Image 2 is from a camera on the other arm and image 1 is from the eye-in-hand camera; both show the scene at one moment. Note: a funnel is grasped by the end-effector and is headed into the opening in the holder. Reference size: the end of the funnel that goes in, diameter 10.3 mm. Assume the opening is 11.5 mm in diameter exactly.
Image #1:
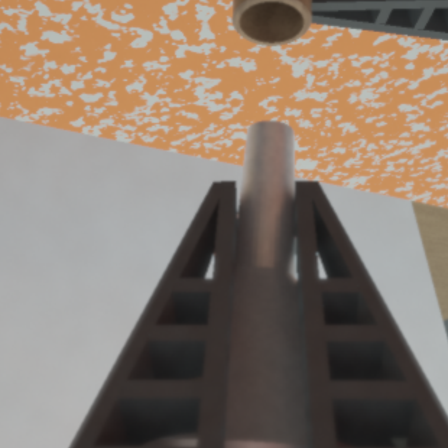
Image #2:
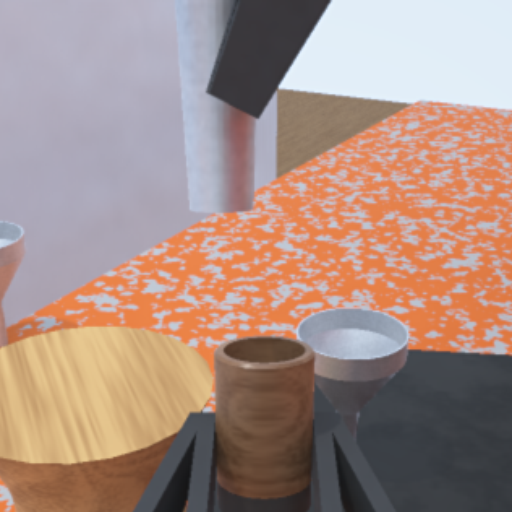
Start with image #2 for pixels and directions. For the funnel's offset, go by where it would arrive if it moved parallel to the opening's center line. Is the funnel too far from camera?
No
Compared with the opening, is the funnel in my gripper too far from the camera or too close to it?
It's too close to the camera.
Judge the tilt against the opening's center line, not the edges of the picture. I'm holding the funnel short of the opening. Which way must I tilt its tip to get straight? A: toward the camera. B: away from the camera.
B
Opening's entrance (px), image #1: [271, 23]
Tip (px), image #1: [270, 132]
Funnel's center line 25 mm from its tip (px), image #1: [263, 268]
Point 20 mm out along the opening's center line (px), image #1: [270, 119]
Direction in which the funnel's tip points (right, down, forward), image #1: [0.06, -0.91, 0.41]
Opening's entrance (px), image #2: [264, 349]
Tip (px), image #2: [221, 209]
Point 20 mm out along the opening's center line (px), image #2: [264, 201]
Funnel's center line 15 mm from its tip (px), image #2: [219, 82]
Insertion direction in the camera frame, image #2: [0.01, 0.91, 0.41]
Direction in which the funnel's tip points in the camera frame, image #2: [0.01, 0.93, 0.37]
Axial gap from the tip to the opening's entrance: 19 mm
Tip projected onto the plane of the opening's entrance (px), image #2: [224, 351]
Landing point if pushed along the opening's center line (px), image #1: [271, 42]
